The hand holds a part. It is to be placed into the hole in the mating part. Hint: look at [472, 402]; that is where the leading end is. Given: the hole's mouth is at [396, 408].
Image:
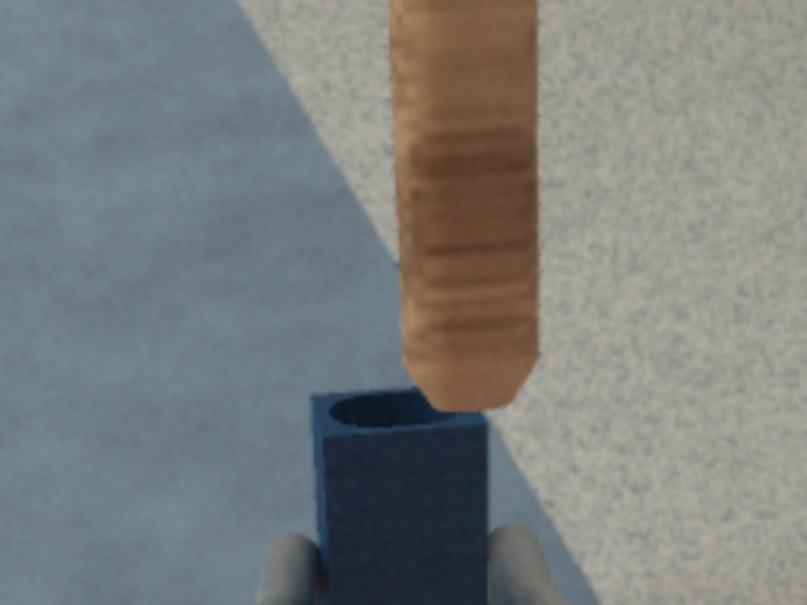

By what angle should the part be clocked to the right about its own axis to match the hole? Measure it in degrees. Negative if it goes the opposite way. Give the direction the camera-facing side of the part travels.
-1
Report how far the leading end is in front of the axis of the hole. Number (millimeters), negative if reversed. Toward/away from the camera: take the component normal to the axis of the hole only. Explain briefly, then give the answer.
Leading end at [472, 402], hole at [396, 408]
Gap along the axis ≈ 5.7 mm
Pushed straight in, it lands at [472, 461]
Its miss has a component of 53.2 px toward the viewer
Scale that way ≈ 3.78 px/mm
Offset = 53.2 / 3.78 = 14.1 mm
Answer: 14.1
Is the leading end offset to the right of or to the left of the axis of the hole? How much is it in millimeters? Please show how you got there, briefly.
Leading end at [472, 402], hole at [396, 408]
Gap along the axis ≈ 5.7 mm
Pushed straight in, it lands at [472, 461]
Its miss has a component of 75.0 px to the right
Scale that way ≈ 10.48 px/mm
Offset = 75.0 / 10.48 = 7.2 mm
Answer: Right, 7.2 mm
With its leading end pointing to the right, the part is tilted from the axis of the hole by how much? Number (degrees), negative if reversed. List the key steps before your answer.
Leading end at [472, 402]
30 mm back along its center line: [463, 55]
If it were straight, that would be at [470, 55]
The difference has a component of 6.7 px to the left
At about 12.3 px/mm, that's 6.7 / 12.3 = 0.5 mm
Its tail end leans asin(0.5 / 30) = 1° that way, so its leading end points to the right
Answer: 1
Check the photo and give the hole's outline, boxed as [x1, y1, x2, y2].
[329, 391, 463, 427]
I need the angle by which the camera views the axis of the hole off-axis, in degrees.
70°
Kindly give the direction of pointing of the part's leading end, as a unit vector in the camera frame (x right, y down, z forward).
[0.06, 0.95, 0.32]
